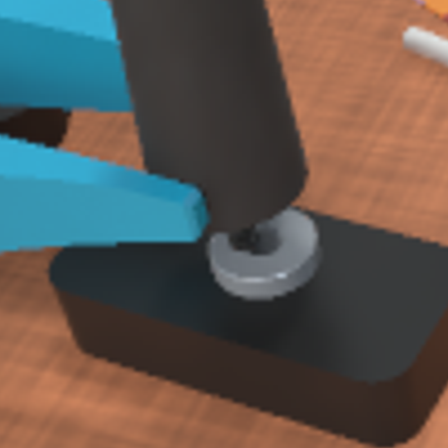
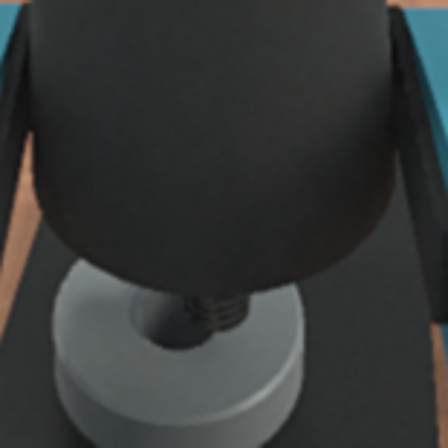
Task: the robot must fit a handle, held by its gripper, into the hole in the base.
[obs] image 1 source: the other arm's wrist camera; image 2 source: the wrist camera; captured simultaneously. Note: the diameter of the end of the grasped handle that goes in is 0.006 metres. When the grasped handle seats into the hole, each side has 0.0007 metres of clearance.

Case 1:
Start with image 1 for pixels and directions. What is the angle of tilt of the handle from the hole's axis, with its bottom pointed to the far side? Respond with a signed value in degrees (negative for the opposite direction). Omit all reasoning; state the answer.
-1.4
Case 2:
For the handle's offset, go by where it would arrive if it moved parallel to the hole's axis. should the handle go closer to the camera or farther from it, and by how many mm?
farther from the camera, 1.9 mm
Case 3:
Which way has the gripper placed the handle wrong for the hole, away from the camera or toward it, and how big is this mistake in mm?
Toward the camera, 1.9 mm.
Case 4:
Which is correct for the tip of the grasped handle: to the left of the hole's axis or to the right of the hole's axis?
Left
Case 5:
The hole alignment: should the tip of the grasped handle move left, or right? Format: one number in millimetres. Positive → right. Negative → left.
3.7
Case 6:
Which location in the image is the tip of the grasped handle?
[244, 242]
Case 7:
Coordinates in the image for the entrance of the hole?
[262, 241]
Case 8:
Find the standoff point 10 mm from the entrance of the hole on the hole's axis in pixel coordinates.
[253, 204]
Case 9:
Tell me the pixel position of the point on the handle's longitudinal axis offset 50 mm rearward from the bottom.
[193, 27]
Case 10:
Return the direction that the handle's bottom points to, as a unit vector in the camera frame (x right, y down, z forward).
[0.09, 0.67, 0.74]
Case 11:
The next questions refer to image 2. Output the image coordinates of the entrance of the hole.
[178, 309]
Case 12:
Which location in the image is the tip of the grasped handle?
[217, 307]
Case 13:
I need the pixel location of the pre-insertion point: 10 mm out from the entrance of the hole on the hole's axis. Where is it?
[177, 216]
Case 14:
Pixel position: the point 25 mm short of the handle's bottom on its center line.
[209, 60]
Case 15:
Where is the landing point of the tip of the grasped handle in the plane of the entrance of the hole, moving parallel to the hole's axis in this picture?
[217, 329]
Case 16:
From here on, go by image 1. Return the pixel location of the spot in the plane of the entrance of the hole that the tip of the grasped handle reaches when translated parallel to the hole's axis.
[246, 251]
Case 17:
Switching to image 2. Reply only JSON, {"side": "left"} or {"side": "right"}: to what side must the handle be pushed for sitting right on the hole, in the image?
{"side": "left"}
